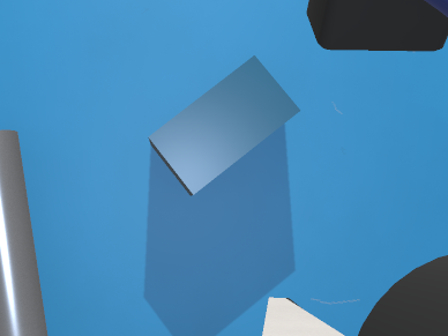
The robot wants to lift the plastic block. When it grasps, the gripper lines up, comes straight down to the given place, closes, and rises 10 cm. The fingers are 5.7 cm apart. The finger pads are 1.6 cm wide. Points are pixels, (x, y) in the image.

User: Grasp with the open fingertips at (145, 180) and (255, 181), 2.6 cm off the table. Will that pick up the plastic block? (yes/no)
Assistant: no
